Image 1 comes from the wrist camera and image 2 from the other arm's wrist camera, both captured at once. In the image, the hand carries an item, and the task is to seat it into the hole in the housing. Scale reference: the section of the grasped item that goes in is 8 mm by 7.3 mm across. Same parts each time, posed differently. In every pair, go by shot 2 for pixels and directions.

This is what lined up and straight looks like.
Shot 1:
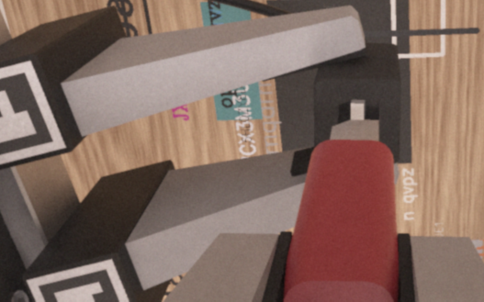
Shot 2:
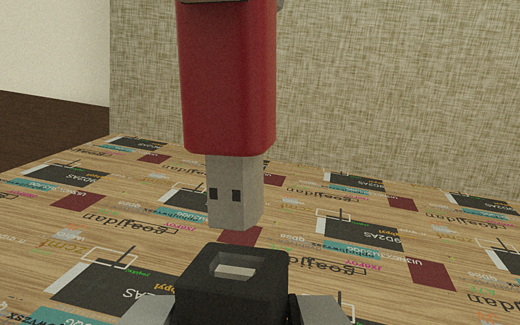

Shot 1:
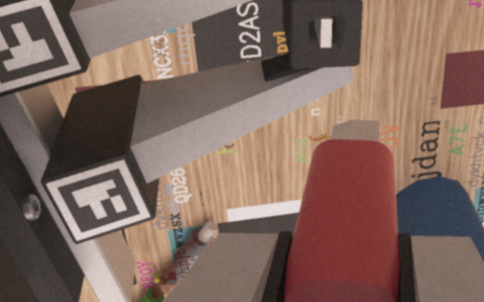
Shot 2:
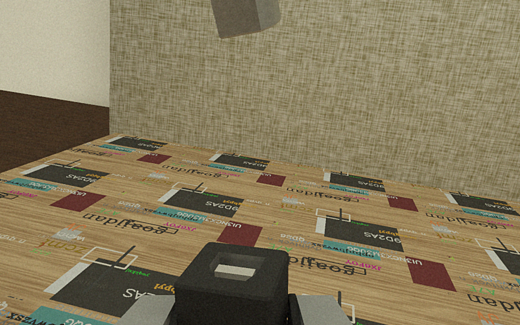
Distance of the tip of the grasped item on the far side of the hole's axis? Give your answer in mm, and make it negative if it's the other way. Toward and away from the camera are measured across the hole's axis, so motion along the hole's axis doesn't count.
-1.3

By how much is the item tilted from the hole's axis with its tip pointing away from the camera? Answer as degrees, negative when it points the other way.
10

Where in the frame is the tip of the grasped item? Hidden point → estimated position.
(247, 30)

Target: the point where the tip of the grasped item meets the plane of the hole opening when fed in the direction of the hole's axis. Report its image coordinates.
(251, 269)

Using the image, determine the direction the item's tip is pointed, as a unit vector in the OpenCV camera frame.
[0.21, 0.87, 0.44]

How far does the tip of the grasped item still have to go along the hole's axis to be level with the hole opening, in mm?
36.3 mm
